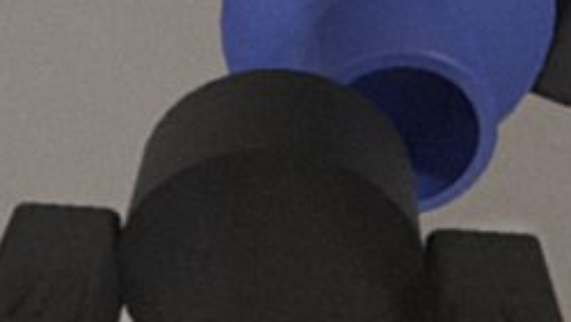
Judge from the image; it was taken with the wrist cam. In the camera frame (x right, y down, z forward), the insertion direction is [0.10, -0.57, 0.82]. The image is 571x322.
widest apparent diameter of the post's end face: 200 px
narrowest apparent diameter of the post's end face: 168 px
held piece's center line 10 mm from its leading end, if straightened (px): [270, 257]
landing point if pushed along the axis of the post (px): [276, 150]
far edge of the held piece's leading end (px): [281, 294]
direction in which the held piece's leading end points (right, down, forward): [0.10, -0.57, 0.82]
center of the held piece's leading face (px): [274, 189]
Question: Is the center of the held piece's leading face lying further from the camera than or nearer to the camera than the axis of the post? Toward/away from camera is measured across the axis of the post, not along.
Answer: further
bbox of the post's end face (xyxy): [298, 49, 498, 219]
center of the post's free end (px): [397, 139]
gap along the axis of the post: 7 mm
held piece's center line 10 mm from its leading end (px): [270, 257]
